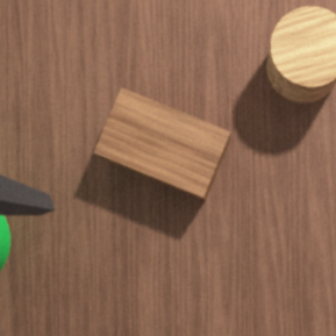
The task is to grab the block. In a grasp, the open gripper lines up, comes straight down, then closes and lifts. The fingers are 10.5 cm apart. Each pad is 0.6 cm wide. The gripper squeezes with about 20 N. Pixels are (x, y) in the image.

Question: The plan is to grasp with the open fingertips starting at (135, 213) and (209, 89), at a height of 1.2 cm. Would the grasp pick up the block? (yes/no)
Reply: yes
